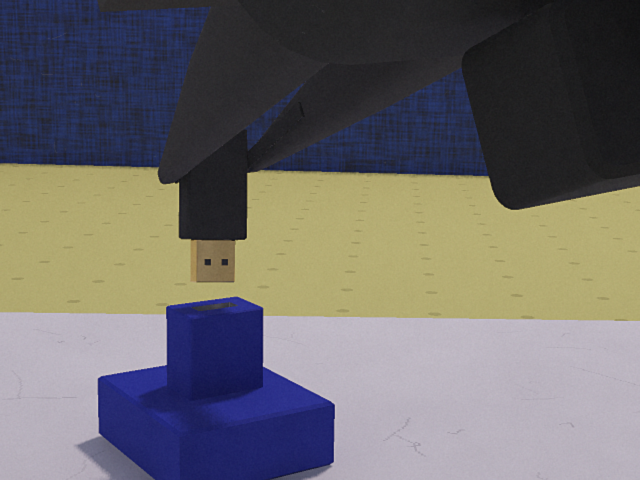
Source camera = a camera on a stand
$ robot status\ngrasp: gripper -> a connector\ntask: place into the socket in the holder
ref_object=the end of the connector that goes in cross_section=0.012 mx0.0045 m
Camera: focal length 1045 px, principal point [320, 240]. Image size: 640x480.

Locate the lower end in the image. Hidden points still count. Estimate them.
[212, 282]
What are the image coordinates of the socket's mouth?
[214, 306]
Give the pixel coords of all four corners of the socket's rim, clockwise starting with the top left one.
[190, 307], [230, 302], [238, 305], [199, 311]
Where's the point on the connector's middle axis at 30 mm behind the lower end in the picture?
[213, 176]
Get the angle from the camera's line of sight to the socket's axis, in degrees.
75.7°
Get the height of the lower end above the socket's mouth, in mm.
7 mm
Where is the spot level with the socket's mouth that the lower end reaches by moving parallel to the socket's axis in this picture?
[212, 305]
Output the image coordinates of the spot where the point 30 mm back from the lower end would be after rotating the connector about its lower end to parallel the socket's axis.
[212, 176]
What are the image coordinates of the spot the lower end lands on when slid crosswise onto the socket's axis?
[214, 283]
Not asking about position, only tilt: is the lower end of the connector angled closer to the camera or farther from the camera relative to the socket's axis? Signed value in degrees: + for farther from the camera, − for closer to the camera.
-11.7
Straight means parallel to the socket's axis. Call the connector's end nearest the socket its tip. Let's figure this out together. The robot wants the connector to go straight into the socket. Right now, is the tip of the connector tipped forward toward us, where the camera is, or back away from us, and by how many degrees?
Forward toward us, 11.7 degrees.
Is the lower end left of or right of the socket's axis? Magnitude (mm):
left, 1 mm
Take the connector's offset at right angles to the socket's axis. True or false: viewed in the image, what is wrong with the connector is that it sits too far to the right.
False
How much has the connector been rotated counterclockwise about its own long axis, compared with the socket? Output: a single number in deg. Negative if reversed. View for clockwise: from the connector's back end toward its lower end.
-2.9
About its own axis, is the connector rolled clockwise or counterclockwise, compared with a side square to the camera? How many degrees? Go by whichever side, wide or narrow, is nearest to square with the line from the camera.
counterclockwise, 25.0°
